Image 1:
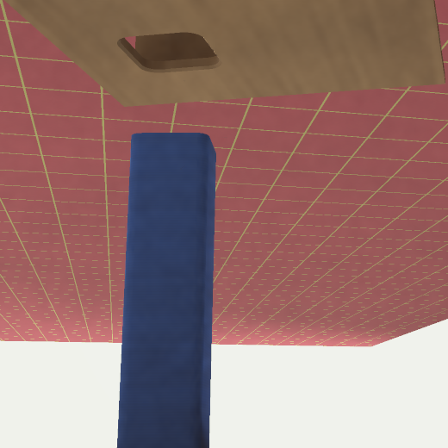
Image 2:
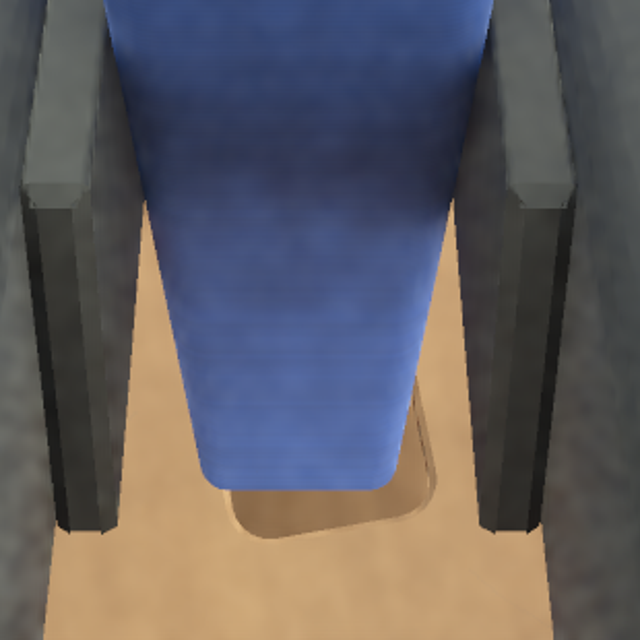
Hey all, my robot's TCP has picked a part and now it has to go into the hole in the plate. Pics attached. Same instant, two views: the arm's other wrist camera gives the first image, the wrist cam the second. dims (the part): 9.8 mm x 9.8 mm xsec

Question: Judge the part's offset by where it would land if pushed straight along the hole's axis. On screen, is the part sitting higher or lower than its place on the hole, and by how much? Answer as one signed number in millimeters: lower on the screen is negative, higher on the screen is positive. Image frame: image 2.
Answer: -1 mm
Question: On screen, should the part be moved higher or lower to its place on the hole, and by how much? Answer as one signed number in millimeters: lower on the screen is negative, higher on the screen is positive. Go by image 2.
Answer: +1 mm
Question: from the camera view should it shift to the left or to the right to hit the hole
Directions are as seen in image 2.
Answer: to the right
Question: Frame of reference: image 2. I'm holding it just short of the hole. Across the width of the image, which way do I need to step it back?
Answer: To the right.
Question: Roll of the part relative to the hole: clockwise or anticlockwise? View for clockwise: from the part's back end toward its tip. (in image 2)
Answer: clockwise
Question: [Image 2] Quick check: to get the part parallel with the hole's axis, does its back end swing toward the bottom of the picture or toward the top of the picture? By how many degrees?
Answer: 0 degrees
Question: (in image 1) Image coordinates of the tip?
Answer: (175, 145)
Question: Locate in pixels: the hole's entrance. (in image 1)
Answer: (170, 53)
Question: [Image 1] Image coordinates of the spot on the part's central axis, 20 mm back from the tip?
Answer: (169, 297)
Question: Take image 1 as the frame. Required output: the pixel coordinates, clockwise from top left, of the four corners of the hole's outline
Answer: (114, 39), (197, 32), (223, 67), (146, 72)
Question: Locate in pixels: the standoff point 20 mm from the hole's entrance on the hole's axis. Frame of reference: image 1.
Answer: (165, 196)
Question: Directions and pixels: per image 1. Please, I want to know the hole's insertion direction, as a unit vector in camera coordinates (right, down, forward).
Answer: [-0.01, -0.97, 0.22]
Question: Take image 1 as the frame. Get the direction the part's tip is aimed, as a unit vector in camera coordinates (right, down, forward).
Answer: [-0.01, -0.97, 0.22]
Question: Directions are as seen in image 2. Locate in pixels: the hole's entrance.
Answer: (319, 428)
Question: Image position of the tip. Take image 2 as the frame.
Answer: (298, 393)
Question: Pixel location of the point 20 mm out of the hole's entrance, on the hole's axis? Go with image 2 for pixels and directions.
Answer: (323, 336)
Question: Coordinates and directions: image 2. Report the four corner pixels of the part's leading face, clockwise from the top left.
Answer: (202, 299), (394, 299), (397, 490), (199, 490)
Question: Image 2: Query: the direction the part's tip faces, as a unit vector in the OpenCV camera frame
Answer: [0.00, 0.37, 0.93]
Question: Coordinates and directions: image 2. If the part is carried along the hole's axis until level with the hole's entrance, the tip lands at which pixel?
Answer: (298, 449)
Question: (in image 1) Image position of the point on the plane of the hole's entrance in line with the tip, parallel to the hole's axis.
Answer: (178, 49)
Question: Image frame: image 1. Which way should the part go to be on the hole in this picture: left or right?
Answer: left
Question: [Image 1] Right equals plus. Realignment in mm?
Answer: -1 mm
